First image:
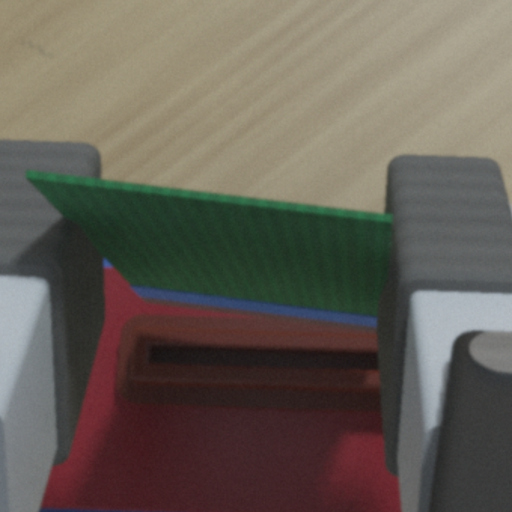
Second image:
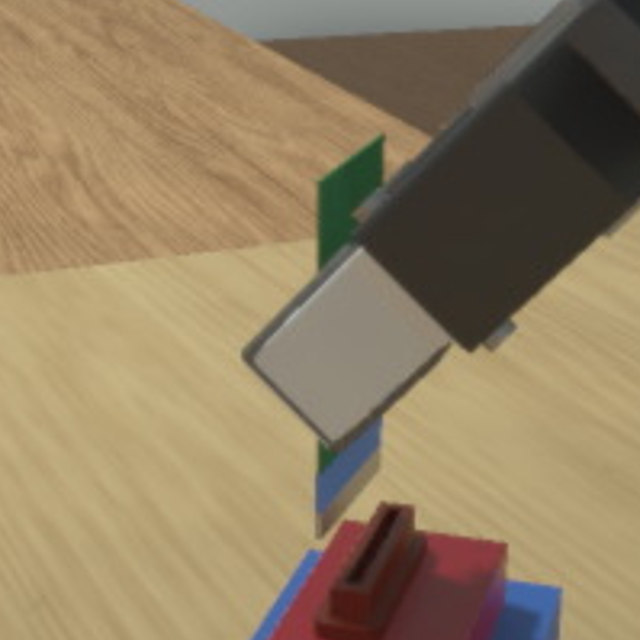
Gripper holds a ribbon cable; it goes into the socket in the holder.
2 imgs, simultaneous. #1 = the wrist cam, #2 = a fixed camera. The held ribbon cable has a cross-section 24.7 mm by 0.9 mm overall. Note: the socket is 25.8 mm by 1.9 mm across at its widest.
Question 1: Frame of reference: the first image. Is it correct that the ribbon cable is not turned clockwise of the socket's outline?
No

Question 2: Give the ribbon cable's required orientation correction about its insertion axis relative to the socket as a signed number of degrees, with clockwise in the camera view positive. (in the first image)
-5.7°

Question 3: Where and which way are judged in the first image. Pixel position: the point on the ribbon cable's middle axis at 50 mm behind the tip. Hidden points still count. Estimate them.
[210, 201]

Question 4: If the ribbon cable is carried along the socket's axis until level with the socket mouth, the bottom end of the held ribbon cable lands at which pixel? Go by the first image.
[266, 322]

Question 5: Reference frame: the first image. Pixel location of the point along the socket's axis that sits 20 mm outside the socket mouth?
[263, 332]

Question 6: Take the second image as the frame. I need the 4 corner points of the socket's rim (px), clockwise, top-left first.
[388, 506], [401, 508], [358, 582], [345, 580]

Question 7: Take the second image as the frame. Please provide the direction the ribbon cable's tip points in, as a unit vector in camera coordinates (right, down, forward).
[0.02, 0.94, 0.35]

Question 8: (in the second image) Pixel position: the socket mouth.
[374, 542]

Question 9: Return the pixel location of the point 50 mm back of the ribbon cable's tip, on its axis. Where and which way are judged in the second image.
[352, 169]

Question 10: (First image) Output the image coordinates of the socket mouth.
[269, 357]

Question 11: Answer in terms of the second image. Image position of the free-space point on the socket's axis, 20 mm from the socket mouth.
[378, 414]

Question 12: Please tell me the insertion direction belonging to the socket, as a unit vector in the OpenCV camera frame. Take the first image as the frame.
[0.00, 0.30, 0.95]

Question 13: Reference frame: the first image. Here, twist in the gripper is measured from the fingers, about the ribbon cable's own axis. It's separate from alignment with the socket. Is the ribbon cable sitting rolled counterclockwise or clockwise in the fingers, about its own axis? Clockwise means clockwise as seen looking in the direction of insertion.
Clockwise

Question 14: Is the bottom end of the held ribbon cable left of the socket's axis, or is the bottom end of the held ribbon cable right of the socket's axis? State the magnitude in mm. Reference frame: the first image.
Left, 0.4 mm

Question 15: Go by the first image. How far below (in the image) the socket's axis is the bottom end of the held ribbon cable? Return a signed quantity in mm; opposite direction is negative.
-3.8

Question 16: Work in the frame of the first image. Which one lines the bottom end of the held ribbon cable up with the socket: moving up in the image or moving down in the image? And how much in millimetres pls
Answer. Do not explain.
Down, 3.8 mm

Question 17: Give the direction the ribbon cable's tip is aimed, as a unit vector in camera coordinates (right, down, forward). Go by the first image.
[0.04, 0.31, 0.95]

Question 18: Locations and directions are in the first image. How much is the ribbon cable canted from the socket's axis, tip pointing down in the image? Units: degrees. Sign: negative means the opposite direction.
+0.3

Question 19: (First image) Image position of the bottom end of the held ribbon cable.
[264, 313]

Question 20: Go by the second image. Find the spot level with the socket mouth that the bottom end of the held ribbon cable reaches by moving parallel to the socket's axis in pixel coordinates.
[348, 540]

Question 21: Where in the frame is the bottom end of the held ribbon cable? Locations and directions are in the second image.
[349, 502]
